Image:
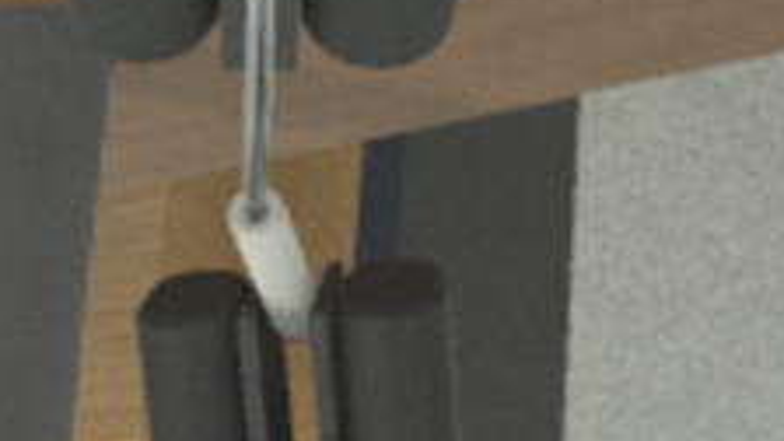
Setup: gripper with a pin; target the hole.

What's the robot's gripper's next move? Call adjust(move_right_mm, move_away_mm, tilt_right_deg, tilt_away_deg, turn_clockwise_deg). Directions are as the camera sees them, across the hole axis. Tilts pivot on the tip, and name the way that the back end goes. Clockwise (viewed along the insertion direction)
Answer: adjust(-0.1, 0.8, -10, 4, 0)
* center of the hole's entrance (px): [255, 211]
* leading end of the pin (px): [255, 206]
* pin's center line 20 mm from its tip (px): [257, 103]
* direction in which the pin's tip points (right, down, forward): [0.01, 0.38, 0.92]
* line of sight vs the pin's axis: 25.5°
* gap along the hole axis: 2.6 mm
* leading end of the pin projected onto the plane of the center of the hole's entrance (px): [260, 218]
